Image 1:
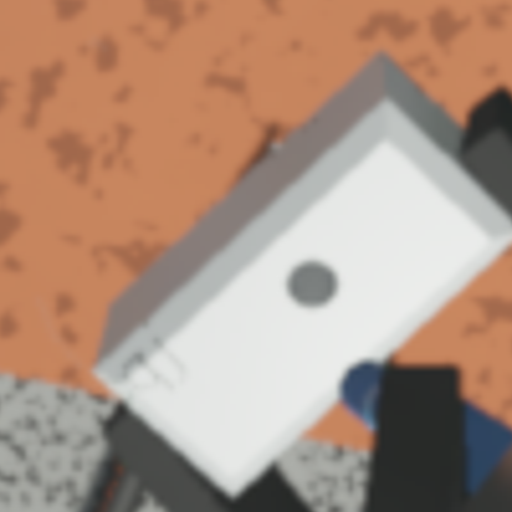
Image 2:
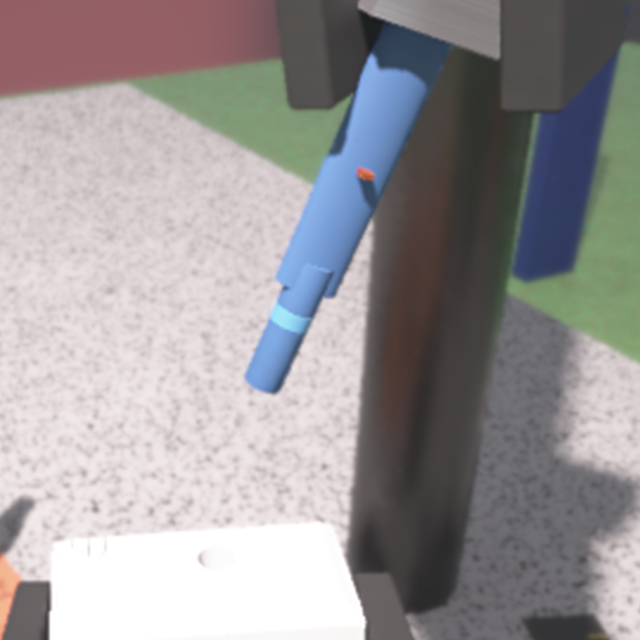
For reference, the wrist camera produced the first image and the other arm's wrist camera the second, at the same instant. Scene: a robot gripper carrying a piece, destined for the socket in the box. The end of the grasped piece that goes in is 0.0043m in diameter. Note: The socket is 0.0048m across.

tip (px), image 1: x=364, y=386
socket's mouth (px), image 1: x=312, y=284
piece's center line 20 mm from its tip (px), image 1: x=444, y=445
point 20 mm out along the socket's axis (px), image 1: x=310, y=394
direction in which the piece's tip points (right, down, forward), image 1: [-0.31, 0.04, 0.95]
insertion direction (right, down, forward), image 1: [-0.07, -0.24, 0.97]
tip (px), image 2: x=262, y=383
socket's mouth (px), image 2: x=216, y=558
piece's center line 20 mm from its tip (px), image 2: x=337, y=215
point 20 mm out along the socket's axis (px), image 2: x=214, y=420
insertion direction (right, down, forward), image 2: [0.06, 0.87, 0.49]
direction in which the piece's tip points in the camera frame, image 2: [-0.31, 0.85, 0.43]
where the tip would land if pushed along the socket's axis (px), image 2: x=258, y=558
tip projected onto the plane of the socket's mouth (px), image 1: x=359, y=250
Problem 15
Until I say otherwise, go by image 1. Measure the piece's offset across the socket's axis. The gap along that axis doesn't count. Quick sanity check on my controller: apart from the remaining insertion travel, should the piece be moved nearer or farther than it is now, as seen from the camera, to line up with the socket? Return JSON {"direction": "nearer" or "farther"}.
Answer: {"direction": "farther"}
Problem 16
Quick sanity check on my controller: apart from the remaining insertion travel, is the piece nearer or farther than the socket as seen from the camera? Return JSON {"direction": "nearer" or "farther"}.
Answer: {"direction": "nearer"}
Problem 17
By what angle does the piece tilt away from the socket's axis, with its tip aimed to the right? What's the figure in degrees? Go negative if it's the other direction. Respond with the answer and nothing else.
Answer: -14
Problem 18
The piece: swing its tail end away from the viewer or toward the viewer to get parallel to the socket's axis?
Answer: away
